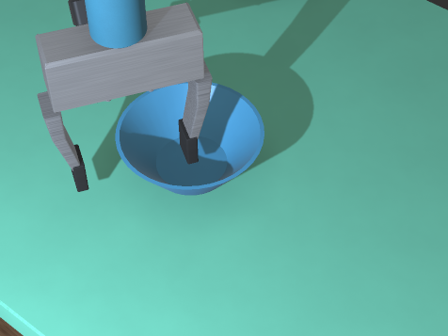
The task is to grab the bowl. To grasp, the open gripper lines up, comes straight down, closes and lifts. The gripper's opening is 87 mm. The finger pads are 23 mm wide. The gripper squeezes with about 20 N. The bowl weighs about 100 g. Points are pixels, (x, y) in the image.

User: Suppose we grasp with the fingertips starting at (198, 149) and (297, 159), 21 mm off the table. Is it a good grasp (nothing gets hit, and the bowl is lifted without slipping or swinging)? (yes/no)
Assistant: no
